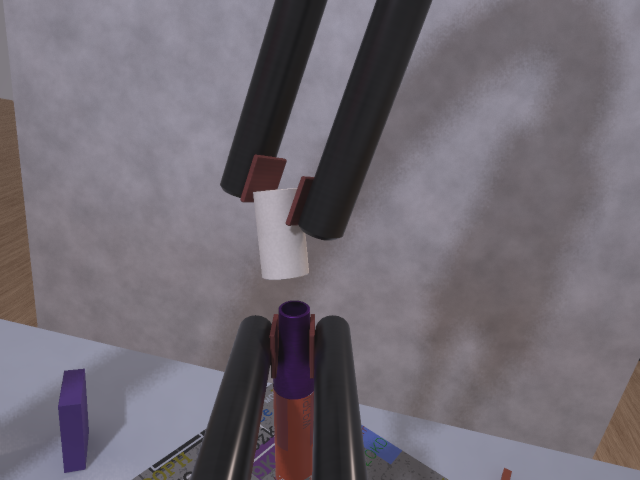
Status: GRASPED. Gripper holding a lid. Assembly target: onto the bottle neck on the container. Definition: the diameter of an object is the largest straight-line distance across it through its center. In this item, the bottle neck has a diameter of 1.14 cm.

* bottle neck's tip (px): [294, 308]
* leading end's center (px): [285, 275]
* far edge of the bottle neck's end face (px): [294, 300]
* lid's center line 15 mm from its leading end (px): [281, 231]
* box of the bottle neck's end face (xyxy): [278, 300, 310, 317]
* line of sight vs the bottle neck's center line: 57°
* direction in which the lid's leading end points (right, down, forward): [0.09, 0.99, 0.12]
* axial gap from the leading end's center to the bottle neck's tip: 14 mm
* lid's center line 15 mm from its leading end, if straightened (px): [285, 235]
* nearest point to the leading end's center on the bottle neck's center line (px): [294, 273]
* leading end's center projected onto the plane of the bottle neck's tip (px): [286, 310]
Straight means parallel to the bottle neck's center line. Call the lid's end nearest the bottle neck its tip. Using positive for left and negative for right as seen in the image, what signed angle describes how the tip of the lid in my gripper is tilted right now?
-5°
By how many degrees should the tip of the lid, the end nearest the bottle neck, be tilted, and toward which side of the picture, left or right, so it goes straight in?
5° to the left
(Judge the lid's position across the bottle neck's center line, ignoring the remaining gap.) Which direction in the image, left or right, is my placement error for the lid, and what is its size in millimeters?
Left, 3 mm
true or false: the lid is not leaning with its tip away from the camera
true
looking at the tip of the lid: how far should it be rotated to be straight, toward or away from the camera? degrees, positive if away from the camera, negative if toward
+18°
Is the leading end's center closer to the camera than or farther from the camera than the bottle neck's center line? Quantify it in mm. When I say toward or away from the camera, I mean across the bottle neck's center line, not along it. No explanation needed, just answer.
1 mm closer
